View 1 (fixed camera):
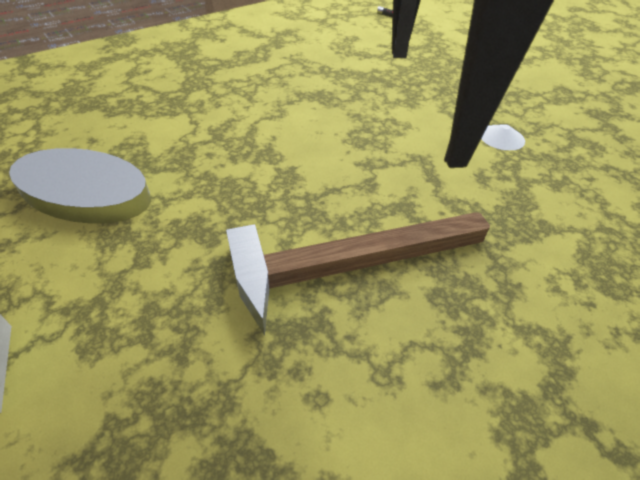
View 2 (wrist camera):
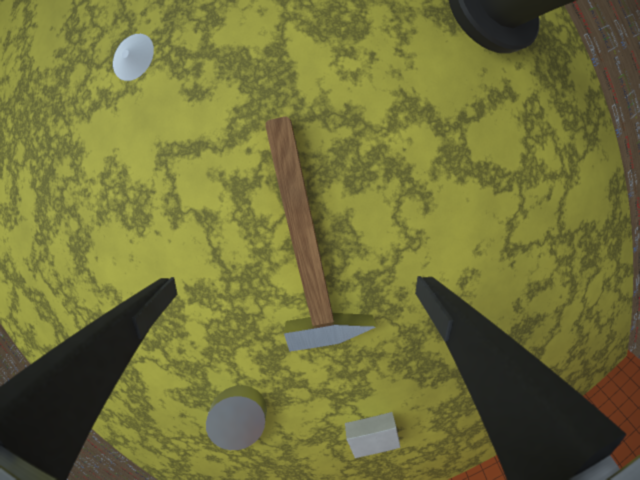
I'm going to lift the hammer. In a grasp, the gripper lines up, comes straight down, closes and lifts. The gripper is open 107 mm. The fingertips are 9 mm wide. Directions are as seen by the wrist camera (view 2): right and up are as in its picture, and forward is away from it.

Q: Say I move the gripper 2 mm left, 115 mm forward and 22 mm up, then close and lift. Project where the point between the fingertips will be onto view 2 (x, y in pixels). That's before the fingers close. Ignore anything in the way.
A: (302, 237)

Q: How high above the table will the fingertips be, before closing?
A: 11 mm

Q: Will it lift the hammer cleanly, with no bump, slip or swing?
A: No.

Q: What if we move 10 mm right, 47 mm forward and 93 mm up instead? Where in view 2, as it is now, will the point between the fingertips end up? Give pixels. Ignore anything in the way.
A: (316, 118)

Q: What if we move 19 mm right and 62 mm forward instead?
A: (331, 272)

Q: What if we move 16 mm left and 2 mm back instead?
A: (255, 287)

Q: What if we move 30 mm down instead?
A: (293, 354)
